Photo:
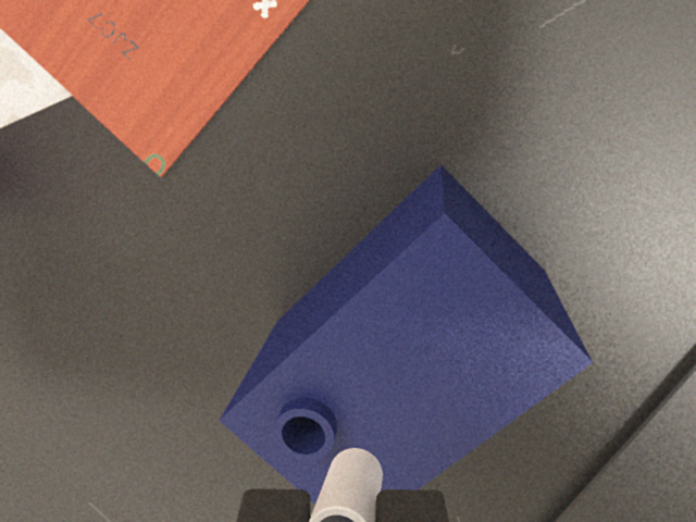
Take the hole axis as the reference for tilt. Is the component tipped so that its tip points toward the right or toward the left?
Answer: Its tip points toward the right.
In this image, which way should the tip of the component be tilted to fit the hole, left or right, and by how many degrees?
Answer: Left, 3 degrees
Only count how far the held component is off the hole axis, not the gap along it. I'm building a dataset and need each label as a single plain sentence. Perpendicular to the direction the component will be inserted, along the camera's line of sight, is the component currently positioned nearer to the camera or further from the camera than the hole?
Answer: It is positioned nearer to the camera.
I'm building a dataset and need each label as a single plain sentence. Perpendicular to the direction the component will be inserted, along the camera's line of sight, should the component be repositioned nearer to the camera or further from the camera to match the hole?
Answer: It should be repositioned further from the camera.
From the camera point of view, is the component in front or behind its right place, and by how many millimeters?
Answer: In front, 12.3 mm
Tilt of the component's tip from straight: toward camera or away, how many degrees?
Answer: Away, 15°
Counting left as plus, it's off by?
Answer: -8.8 mm
